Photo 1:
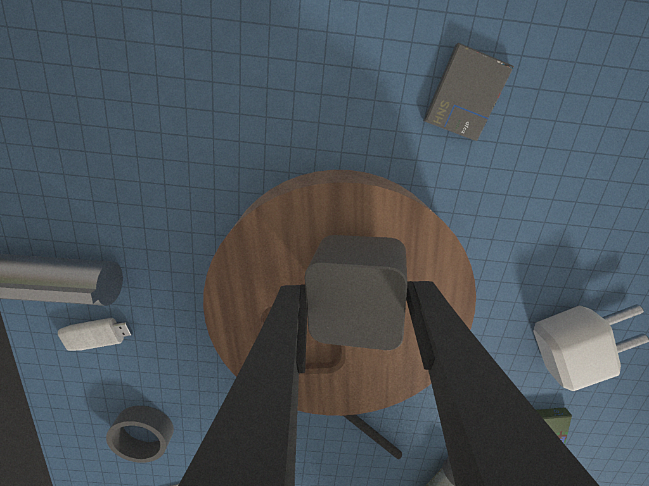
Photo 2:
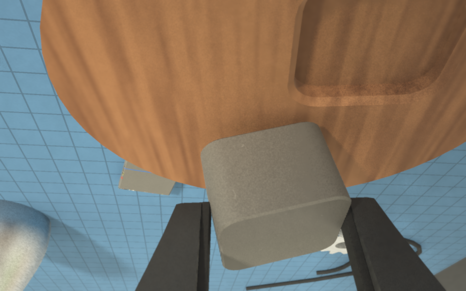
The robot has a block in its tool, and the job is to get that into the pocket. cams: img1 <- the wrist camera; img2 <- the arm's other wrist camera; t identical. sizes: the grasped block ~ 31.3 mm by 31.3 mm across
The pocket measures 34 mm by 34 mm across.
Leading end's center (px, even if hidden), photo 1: (361, 274)
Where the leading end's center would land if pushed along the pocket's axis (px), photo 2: (258, 143)
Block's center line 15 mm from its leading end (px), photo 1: (356, 296)
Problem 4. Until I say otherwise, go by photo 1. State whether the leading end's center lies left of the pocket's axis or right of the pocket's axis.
Right
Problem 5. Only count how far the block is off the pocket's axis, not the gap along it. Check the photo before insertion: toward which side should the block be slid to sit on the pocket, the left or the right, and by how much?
The left, 24.8 mm
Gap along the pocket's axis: 6.6 mm
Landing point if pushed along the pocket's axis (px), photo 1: (359, 266)
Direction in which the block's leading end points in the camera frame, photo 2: [-0.22, -0.80, 0.56]
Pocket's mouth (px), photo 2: (378, 51)
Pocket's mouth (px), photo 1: (302, 340)
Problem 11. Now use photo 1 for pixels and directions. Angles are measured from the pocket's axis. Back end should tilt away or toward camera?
toward
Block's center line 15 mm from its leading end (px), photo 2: (275, 211)
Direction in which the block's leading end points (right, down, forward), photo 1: [0.20, -0.41, 0.89]
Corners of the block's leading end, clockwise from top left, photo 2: (200, 142), (319, 118), (307, 180), (209, 201)
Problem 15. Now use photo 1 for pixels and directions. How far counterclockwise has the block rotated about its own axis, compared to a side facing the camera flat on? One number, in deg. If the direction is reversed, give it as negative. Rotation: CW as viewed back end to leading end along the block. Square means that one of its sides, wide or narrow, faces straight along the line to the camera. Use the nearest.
10
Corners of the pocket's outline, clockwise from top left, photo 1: (258, 308), (340, 305), (342, 370), (266, 372)
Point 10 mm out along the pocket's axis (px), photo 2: (388, 88)
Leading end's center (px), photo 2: (259, 163)
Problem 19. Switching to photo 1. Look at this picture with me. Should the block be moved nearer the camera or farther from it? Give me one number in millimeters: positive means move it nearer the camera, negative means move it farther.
-34.8 mm
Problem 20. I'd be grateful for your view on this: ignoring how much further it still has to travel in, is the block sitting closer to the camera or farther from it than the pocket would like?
closer
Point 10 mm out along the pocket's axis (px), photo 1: (300, 356)
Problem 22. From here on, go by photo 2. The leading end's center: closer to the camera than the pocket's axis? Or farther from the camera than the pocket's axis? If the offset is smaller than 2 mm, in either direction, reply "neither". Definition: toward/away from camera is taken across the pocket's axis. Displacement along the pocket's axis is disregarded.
Farther
